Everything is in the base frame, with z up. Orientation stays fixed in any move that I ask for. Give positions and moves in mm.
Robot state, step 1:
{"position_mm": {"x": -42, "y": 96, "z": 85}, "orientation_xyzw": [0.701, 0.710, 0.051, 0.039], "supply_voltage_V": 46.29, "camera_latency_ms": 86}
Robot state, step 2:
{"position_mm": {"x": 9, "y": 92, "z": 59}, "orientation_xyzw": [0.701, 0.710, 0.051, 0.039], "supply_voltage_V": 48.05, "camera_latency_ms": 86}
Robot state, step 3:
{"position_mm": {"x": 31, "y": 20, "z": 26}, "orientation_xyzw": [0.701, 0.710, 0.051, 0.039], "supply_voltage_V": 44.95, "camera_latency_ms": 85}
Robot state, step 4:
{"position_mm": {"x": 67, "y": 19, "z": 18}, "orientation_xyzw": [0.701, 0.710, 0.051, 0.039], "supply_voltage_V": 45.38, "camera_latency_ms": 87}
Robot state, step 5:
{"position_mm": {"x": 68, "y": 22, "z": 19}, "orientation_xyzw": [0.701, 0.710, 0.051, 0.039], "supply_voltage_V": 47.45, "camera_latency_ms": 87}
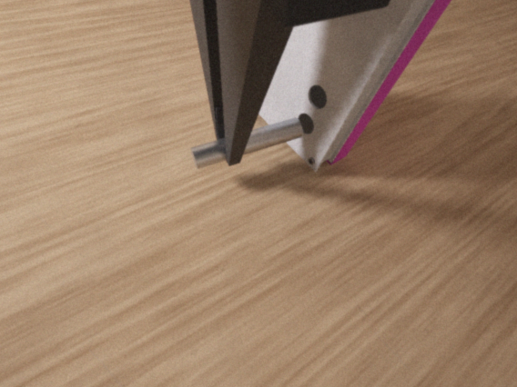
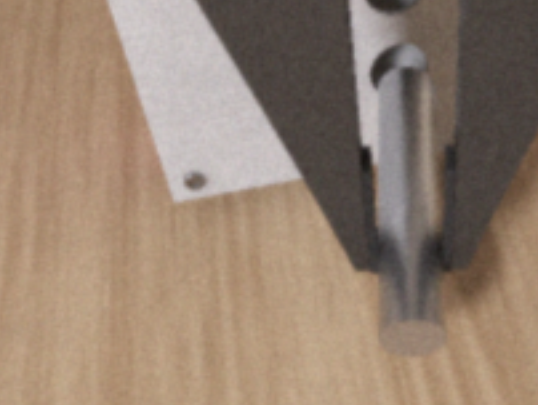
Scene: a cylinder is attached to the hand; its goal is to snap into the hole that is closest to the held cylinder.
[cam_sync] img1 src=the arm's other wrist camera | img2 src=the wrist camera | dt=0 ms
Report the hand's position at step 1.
{"x": -42, "y": 96, "z": 85}
